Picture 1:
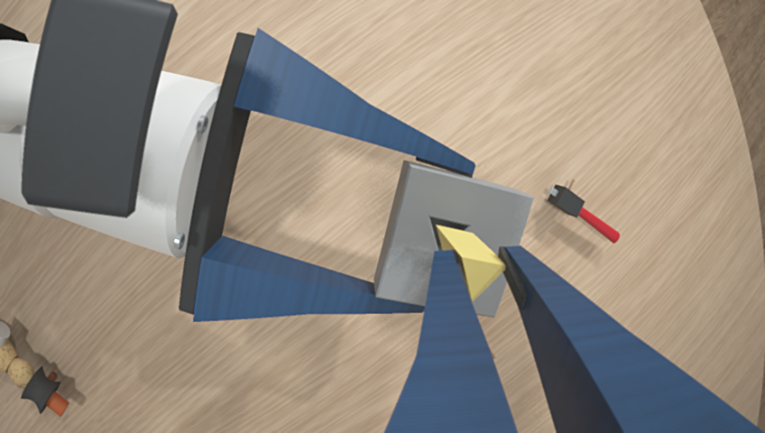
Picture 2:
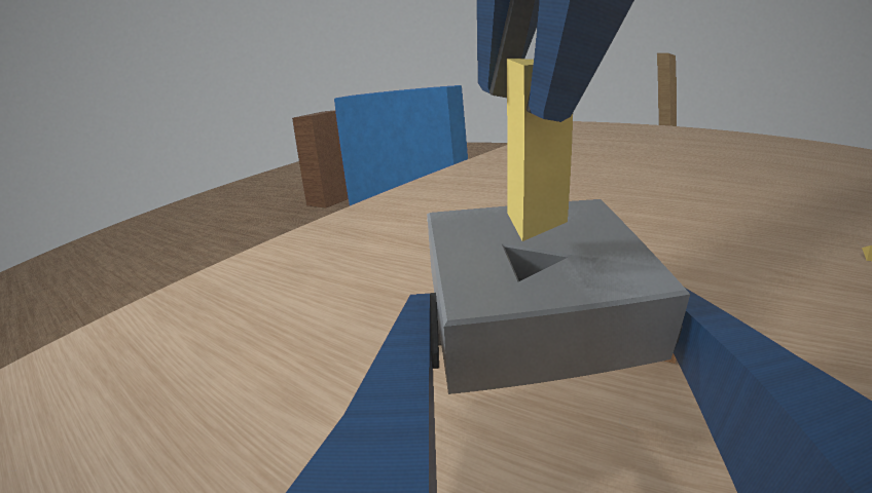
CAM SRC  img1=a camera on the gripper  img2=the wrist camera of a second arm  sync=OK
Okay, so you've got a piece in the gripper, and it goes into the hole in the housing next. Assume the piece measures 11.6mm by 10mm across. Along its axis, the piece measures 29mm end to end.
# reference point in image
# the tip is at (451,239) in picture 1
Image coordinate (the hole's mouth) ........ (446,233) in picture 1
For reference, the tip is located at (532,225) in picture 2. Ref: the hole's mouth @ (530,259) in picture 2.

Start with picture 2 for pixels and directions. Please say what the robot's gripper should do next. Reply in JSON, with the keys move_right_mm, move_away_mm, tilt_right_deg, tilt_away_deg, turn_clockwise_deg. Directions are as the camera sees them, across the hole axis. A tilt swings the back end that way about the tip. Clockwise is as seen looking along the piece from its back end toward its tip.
{"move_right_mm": -0.1, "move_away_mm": 0.0, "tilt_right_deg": 0, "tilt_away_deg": 0, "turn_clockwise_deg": 0}
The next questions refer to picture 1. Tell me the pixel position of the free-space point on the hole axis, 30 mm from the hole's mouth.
(473,266)
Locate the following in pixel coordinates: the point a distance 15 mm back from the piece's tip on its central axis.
(465,256)
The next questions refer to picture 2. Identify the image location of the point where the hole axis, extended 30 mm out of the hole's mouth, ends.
(534,98)
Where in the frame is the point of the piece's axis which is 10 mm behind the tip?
(534,172)
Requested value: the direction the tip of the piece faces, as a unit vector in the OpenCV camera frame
[0.06, 0.88, 0.48]
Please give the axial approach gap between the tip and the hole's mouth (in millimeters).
7
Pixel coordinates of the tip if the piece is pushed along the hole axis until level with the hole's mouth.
(531,259)
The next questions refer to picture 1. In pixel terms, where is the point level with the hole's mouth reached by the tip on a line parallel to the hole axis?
(446,233)
